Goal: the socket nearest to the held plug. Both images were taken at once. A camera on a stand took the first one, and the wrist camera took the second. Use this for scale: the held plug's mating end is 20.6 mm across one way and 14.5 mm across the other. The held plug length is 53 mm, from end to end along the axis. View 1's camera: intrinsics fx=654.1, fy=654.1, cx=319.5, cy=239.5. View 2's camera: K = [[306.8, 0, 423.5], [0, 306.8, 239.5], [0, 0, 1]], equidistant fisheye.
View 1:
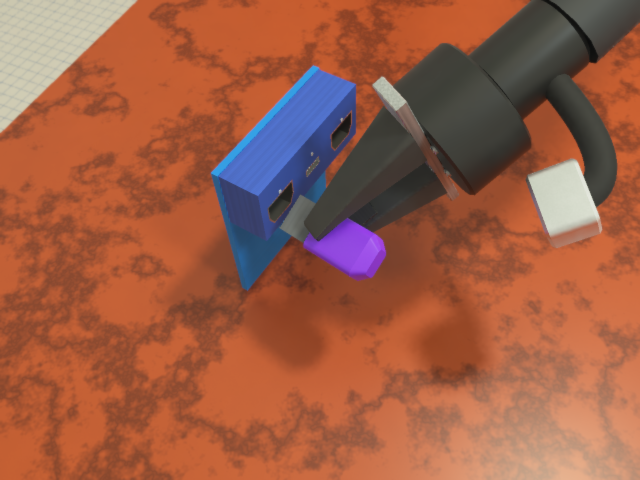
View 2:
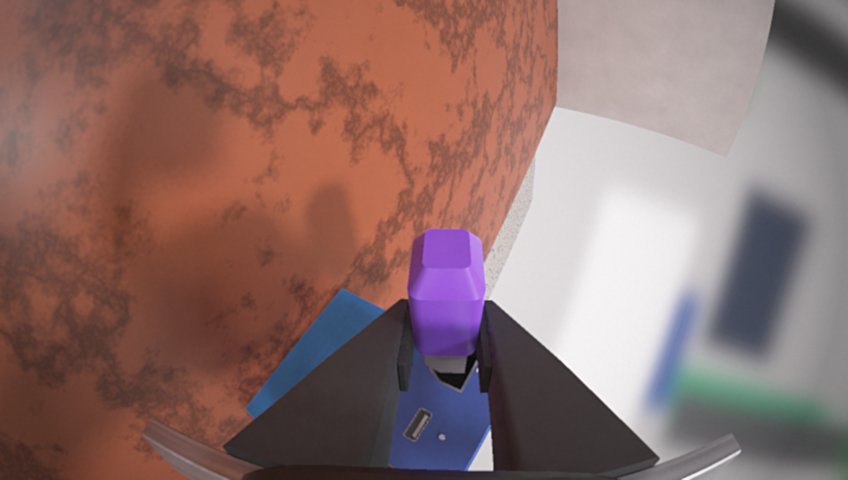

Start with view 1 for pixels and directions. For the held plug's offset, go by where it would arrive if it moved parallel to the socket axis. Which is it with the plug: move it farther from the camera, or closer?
Move it closer to the camera, 4 mm.

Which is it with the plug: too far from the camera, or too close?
Too far from the camera, 4 mm.

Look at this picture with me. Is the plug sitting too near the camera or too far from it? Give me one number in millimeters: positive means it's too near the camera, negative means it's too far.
-4 mm

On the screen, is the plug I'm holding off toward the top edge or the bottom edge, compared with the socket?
bottom

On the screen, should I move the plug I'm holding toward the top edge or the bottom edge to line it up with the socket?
top

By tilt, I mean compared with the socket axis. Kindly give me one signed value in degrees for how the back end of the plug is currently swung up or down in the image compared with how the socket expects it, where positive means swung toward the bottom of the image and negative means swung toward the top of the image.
+4°

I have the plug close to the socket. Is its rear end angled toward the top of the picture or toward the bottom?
Bottom

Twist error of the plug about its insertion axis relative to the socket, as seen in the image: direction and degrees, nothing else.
counterclockwise 27°

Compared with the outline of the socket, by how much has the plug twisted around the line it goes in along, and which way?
Anticlockwise, 27°.

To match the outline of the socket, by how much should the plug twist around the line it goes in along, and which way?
Clockwise, 27°.

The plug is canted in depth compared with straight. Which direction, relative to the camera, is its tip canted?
Away from the camera
